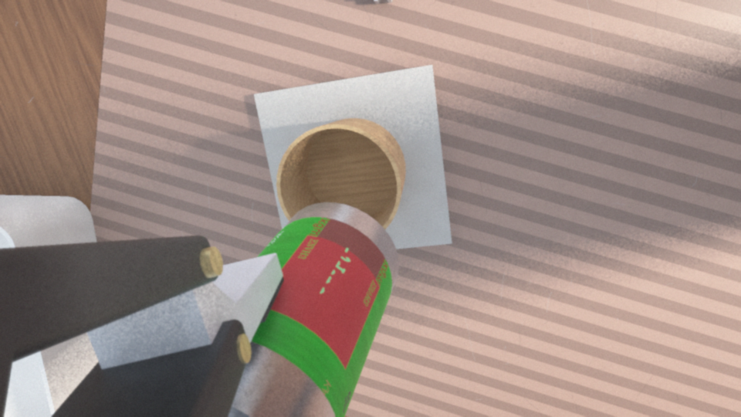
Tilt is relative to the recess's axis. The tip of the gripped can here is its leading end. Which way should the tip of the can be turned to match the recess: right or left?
Left
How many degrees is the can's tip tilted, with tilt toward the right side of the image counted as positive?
9.6°
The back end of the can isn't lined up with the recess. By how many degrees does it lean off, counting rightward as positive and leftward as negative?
-9.6°
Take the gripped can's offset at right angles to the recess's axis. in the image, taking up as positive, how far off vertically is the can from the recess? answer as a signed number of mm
-21 mm
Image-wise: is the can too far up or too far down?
Too far down
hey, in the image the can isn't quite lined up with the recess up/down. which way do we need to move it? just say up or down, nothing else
up
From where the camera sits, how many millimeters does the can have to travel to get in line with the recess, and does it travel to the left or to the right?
4 mm, to the left
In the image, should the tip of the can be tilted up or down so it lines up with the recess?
down
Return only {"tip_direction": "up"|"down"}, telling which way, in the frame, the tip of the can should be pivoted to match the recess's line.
{"tip_direction": "down"}
